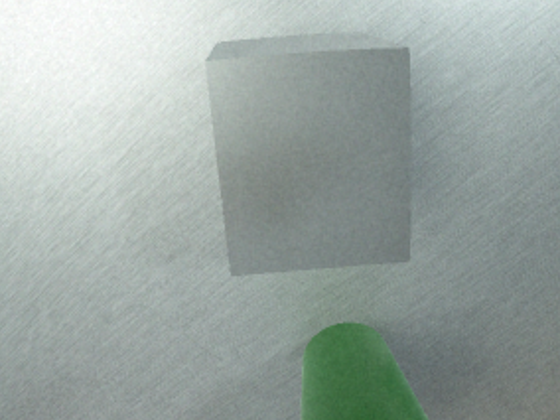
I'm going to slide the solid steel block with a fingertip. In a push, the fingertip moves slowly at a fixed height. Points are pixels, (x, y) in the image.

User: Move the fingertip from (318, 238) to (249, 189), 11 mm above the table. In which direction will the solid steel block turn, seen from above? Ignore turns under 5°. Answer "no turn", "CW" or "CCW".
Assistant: CW
